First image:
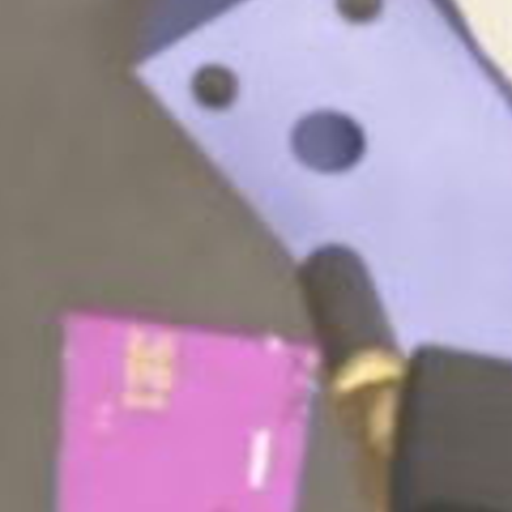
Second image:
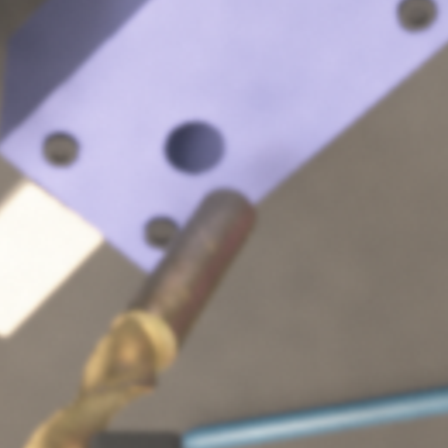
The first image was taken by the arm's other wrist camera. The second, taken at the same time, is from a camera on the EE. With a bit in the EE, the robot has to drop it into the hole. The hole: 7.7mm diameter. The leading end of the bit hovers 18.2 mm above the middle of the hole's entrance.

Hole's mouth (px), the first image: (328, 142)
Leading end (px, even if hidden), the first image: (332, 275)
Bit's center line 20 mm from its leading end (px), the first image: (358, 346)
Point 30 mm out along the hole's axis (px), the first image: (303, 321)
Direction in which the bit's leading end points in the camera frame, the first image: [-0.19, -0.37, 0.91]
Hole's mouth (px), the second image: (194, 147)
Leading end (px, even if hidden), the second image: (228, 212)
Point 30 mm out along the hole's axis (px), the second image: (207, 290)
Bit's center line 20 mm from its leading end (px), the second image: (175, 292)
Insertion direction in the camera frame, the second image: [0.00, -0.64, 0.77]
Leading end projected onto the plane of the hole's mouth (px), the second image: (219, 131)
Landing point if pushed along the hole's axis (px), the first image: (345, 171)
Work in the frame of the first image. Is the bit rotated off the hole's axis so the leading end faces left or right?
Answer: Left
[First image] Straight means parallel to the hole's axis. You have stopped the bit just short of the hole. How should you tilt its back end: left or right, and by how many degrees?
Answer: Left, 8°
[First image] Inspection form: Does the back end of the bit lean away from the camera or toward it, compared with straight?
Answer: The back end leans 19° toward the camera.
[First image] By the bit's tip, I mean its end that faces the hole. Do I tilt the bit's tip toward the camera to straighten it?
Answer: Yes.
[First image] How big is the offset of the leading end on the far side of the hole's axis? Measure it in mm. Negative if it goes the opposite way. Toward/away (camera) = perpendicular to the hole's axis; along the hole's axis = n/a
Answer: 3.1
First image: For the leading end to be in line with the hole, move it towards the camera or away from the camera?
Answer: Towards
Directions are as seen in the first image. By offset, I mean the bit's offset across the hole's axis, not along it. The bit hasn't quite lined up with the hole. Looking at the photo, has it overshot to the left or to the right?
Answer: It has overshot to the right.
